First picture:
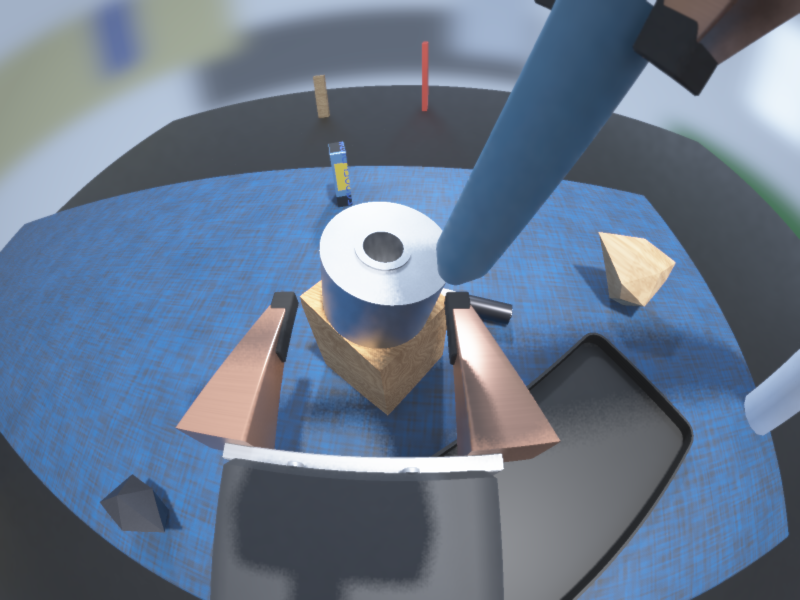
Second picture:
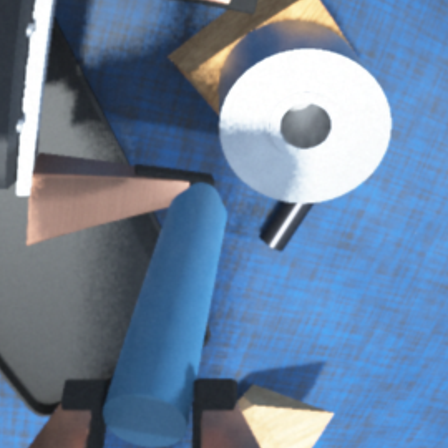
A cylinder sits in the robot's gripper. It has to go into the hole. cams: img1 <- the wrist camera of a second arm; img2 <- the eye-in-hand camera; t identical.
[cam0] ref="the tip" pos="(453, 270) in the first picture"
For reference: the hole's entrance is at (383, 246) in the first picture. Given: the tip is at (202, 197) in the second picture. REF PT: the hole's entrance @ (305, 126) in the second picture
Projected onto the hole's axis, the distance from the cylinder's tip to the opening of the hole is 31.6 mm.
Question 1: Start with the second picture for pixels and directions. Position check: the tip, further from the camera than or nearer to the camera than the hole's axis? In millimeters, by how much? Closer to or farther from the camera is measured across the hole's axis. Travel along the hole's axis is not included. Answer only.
further, 8.0 mm

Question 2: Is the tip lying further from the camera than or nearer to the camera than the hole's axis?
further
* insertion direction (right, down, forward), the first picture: [-0.17, 0.52, 0.83]
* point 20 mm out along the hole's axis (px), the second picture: (313, 148)
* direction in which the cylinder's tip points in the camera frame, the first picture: [-0.19, 0.42, 0.89]

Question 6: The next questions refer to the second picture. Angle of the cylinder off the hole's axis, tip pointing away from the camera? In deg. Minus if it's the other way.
1

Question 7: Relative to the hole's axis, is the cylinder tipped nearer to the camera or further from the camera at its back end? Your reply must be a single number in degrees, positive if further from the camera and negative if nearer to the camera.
-1
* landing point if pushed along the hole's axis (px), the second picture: (203, 157)
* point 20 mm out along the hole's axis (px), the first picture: (389, 217)

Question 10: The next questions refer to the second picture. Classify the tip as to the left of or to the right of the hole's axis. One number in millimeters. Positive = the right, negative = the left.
-41.2

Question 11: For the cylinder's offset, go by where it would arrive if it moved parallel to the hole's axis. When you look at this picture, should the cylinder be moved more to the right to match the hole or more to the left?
right
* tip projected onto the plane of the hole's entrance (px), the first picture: (431, 313)
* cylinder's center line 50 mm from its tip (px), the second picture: (178, 285)
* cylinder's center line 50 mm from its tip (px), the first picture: (517, 170)

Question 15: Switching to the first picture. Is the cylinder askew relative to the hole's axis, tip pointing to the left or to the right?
left

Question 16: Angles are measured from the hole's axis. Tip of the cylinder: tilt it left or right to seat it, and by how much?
Right by 3°

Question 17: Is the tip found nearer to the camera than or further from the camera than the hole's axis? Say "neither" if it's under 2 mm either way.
nearer
